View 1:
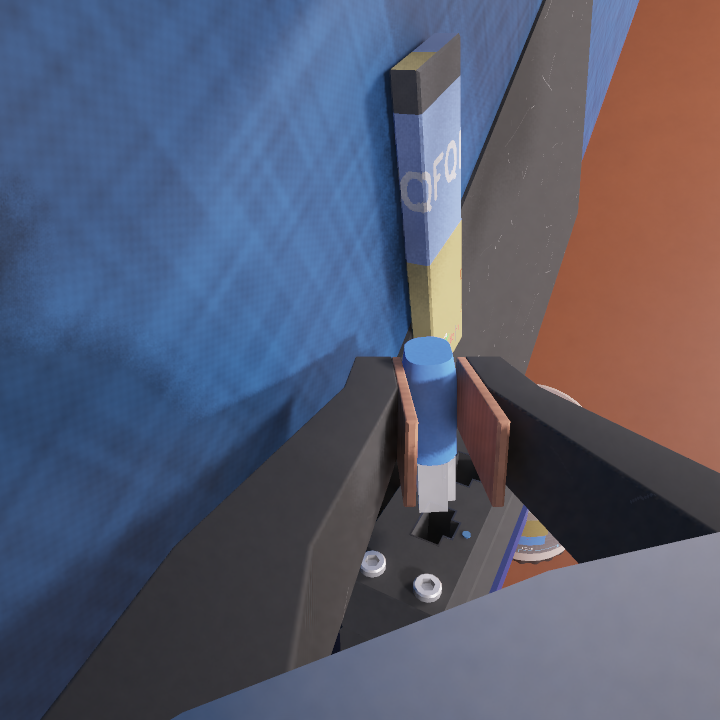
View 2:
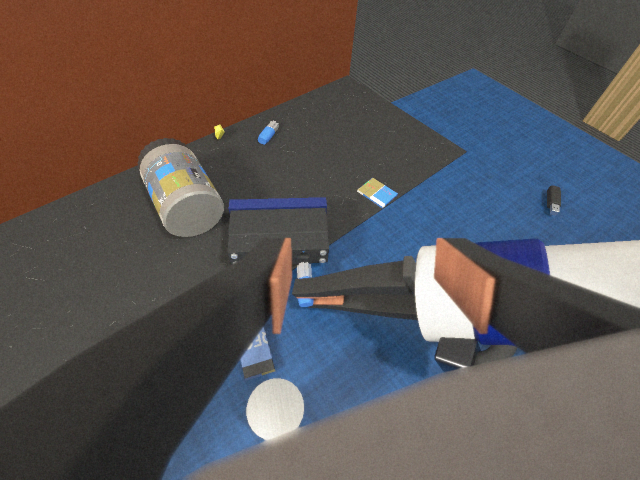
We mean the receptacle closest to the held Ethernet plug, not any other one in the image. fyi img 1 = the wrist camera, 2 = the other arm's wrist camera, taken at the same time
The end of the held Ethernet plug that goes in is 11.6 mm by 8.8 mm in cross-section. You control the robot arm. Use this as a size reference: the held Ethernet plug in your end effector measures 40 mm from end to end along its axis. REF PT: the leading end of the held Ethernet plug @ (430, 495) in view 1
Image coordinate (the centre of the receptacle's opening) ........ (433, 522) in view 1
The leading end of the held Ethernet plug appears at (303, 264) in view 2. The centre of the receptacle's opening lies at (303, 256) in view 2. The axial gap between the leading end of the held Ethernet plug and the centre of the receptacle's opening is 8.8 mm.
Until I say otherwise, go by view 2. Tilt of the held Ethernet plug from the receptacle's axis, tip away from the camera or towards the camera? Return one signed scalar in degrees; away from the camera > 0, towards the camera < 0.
-4
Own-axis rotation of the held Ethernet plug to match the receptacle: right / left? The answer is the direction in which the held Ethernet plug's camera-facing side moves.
right
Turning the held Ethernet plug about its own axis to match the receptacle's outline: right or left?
right
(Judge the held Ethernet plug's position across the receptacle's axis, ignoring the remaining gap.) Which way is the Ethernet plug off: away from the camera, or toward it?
away
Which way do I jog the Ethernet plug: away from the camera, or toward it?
toward
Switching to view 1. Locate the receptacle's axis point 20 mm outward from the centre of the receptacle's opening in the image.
(438, 461)
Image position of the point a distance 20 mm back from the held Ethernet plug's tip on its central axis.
(429, 428)
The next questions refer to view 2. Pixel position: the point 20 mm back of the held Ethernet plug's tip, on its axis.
(305, 284)
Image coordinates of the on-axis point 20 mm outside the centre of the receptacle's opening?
(304, 274)
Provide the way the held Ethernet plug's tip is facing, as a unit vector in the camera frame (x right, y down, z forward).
[-0.07, -0.85, 0.53]
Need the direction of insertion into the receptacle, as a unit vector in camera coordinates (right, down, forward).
[-0.08, -0.81, 0.59]
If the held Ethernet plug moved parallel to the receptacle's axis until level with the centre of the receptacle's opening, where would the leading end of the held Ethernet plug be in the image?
(303, 257)
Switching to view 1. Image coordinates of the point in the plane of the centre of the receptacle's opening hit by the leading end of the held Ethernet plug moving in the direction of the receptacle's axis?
(429, 520)
